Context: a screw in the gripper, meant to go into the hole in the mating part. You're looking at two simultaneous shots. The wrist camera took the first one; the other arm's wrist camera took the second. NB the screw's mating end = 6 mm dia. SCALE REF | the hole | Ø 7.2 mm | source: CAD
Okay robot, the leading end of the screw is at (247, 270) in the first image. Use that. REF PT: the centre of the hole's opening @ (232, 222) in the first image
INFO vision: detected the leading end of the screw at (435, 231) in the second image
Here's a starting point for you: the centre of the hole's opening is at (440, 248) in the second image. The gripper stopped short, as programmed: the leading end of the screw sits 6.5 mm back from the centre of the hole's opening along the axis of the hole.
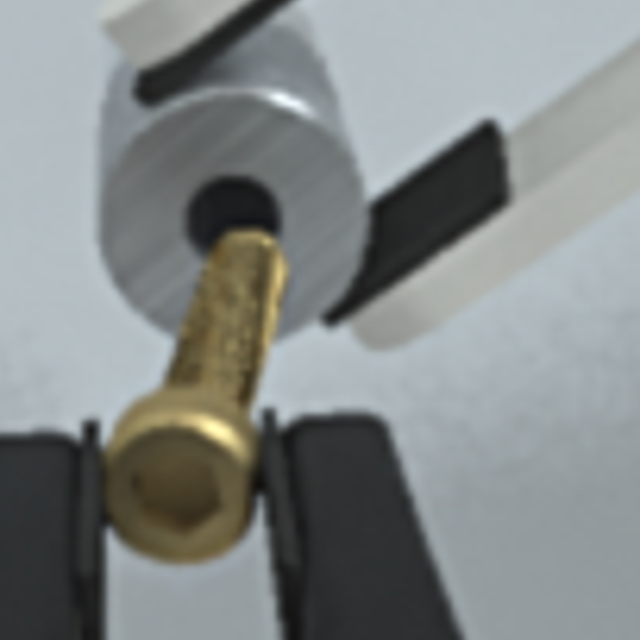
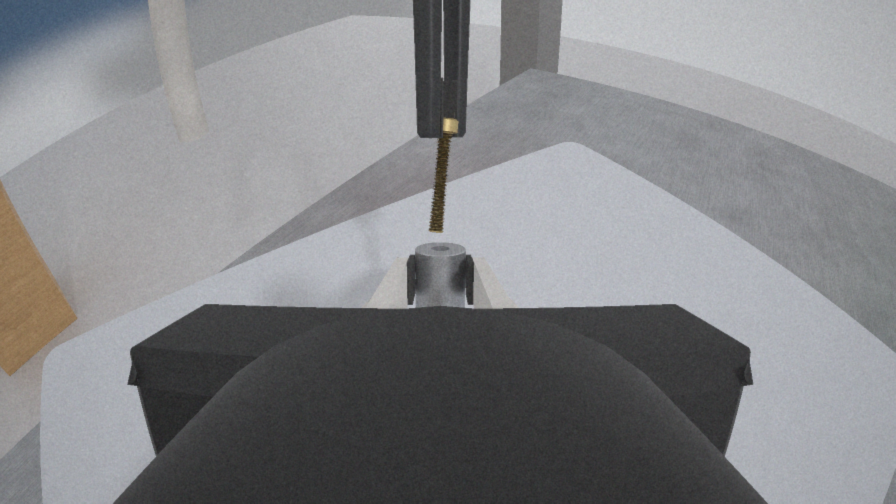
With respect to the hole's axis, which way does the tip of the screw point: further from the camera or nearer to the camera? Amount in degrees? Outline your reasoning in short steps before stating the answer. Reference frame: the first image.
Tip at (247, 270)
30 mm back along its center line: (201, 413)
If it were straight, that would be at (270, 417)
The difference has a component of 12.4 px nearer to the camera
At about 15.66 px/mm, that's 12.4 / 15.66 = 0.8 mm
Its back end leans asin(0.8 / 30) = 2° that way, so its tip points further from the camera
Final answer: 2 degrees further
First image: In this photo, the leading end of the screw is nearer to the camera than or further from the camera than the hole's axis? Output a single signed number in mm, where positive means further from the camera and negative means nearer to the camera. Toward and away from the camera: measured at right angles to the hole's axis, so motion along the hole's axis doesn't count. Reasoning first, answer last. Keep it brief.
The first image: tip at (247, 270), hole at (232, 222)
The second image: tip at (435, 231), hole at (440, 248)
Let g be the gap along the axis, d the offset away from the first image's camera, and s the offset to the right in the first image
s ≈ 0.5 mm
In the first image it looks 3.5 mm out along the axis: 0.28 g + 0.96 d = 3.5
In the second image it looks 6.3 mm out along the axis: 0.96 g + 0.13 d - 0.23 s = 6.3
Solving: g = 6.4 mm, d = 1.8 mm
Final answer: 1.8
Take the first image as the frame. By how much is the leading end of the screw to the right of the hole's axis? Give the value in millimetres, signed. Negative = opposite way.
0.5
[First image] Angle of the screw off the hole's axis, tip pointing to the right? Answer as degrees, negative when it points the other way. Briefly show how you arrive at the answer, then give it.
Tip at (247, 270)
30 mm back along its center line: (201, 413)
If it were straight, that would be at (270, 417)
The difference has a component of 66.8 px to the left
At about 16.7 px/mm, that's 66.8 / 16.7 = 4.0 mm
Its back end leans asin(4.0 / 30) = 8° that way, so its tip points to the right
Final answer: 8
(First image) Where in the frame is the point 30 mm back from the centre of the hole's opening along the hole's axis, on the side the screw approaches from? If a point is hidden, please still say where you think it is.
(252, 357)
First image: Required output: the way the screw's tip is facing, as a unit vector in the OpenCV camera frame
[0.12, -0.35, 0.93]
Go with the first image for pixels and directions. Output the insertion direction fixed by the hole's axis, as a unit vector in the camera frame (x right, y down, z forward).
[-0.02, -0.36, 0.93]
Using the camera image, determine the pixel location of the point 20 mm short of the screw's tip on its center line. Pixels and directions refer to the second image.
(440, 179)
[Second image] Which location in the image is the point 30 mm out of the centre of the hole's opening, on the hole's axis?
(440, 170)
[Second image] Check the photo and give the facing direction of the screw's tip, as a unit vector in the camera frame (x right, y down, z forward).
[-0.09, 0.98, 0.18]
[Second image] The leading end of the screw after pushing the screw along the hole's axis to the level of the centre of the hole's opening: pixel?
(435, 248)
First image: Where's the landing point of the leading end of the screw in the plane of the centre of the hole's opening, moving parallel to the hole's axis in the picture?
(243, 243)
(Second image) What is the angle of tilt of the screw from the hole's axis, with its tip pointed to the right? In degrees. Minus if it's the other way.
-5
